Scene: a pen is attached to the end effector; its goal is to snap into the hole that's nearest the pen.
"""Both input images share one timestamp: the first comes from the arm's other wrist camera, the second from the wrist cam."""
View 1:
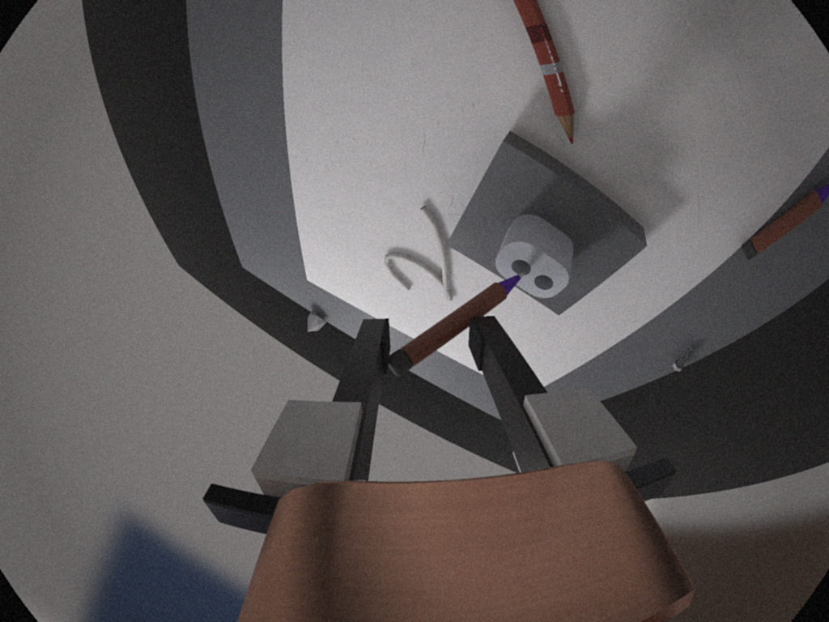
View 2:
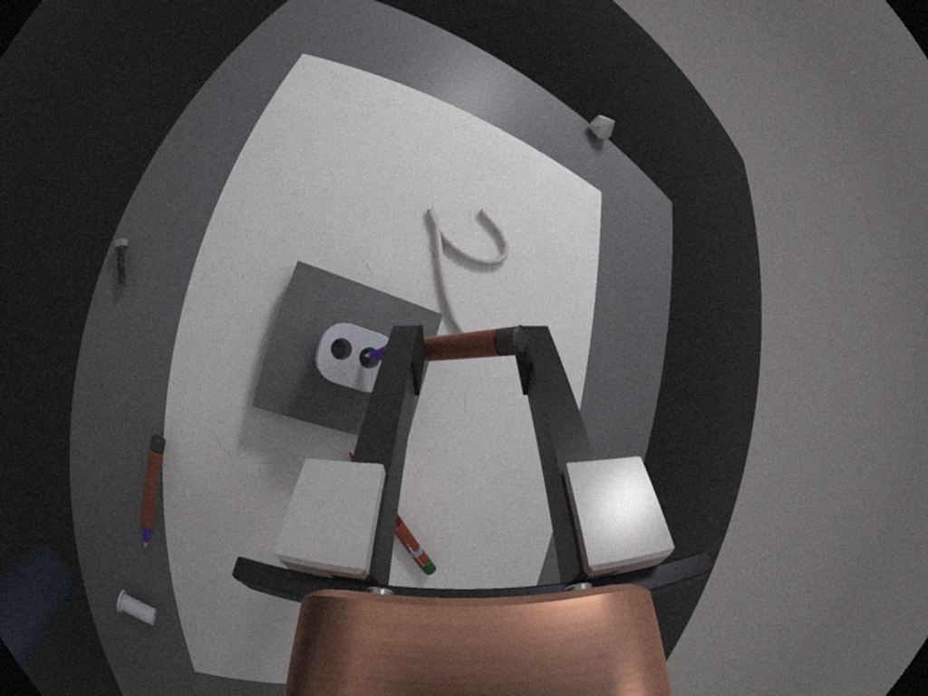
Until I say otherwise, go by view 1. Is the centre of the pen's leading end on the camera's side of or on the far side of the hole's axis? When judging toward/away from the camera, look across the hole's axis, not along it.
Far side
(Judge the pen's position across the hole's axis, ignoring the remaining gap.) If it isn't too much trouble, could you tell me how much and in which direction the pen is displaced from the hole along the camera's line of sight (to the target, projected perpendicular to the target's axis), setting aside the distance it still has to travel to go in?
1.3 mm away from the camera
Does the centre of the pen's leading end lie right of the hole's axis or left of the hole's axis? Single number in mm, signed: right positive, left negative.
2.6
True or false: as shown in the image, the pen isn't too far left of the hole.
True
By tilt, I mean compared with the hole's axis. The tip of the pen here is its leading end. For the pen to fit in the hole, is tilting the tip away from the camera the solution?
Yes
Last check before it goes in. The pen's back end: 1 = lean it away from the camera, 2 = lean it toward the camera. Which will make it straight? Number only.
2
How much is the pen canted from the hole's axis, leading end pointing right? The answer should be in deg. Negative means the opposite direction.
28
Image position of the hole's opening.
(521, 267)
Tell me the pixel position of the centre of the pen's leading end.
(524, 272)
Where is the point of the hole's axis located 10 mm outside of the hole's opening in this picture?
(517, 279)
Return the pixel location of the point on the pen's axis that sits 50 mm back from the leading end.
(457, 322)
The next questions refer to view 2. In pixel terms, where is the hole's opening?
(369, 357)
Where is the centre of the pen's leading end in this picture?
(365, 355)
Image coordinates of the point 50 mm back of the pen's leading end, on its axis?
(438, 348)
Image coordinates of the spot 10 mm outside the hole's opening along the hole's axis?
(373, 358)
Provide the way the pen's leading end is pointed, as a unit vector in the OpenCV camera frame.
[-0.82, 0.08, 0.57]
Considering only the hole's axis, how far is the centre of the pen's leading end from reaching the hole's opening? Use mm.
1.8 mm
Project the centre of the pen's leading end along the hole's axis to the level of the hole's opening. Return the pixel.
(364, 355)
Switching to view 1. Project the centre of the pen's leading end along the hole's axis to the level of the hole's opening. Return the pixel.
(525, 270)
